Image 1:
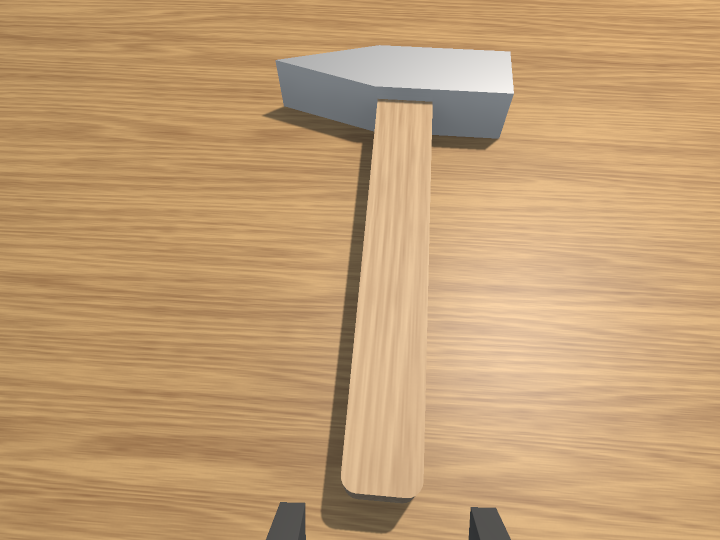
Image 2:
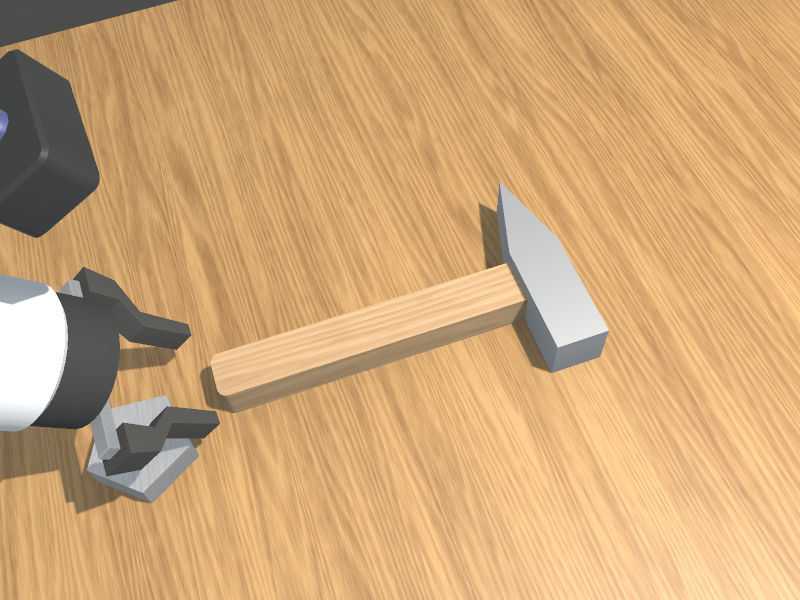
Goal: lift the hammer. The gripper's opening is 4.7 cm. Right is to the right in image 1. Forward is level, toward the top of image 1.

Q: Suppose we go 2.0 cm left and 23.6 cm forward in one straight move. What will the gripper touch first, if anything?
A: The hammer
